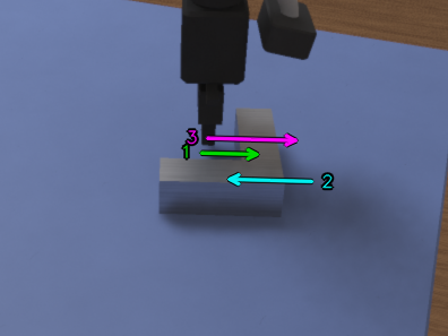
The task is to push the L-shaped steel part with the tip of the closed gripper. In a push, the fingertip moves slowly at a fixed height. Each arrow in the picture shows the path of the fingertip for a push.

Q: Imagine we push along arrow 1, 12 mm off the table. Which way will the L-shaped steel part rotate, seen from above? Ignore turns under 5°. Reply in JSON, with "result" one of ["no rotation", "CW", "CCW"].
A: {"result": "CW"}
